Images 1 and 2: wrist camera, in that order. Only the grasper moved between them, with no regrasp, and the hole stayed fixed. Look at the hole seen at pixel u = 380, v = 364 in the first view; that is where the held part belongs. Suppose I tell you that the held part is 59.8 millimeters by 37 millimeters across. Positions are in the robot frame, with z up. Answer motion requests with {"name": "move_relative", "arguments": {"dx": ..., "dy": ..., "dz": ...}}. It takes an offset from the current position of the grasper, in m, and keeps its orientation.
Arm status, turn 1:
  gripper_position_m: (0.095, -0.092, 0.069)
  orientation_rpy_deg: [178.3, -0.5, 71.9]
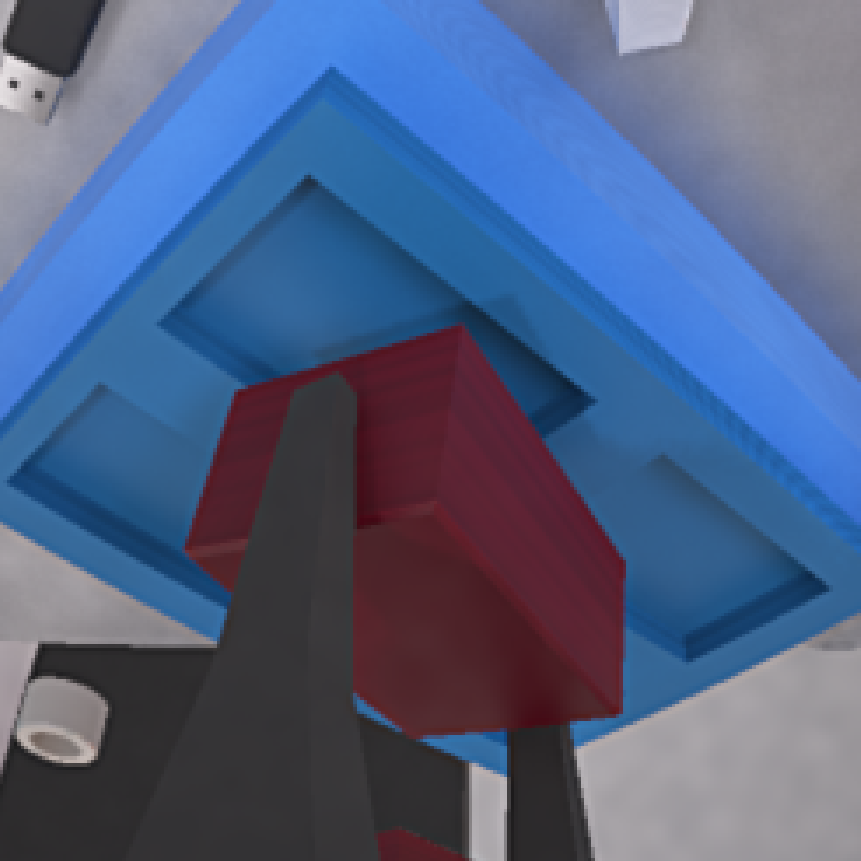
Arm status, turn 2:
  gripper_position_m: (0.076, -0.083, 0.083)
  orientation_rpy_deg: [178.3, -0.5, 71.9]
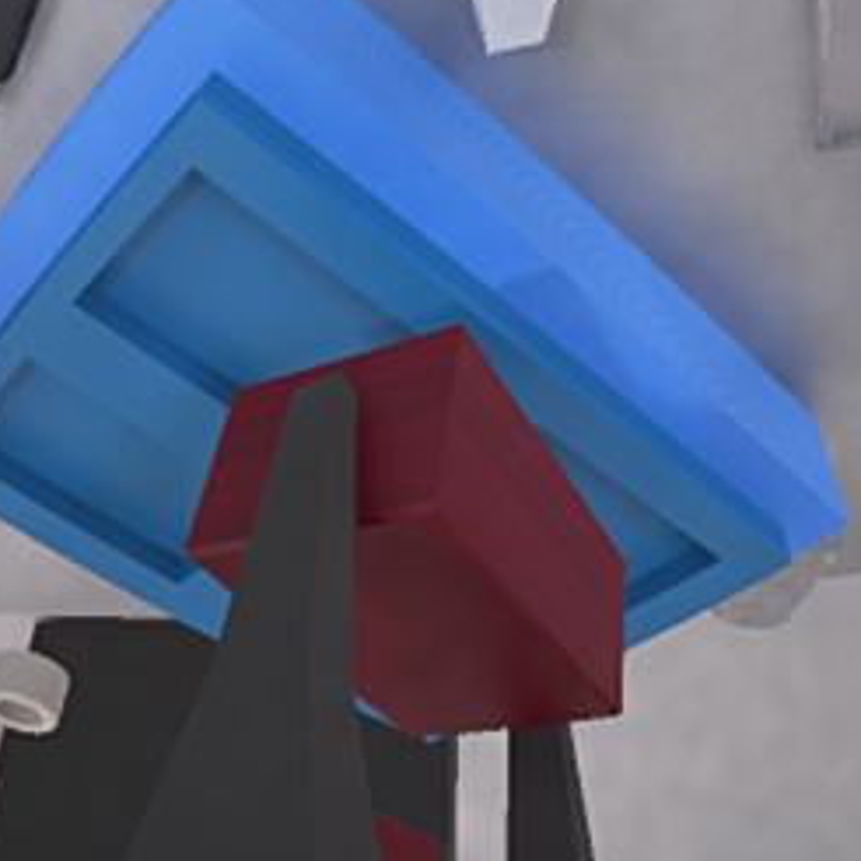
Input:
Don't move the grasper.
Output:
{"name": "move_relative", "arguments": {"dx": 0.000, "dy": 0.000, "dz": 0.000}}
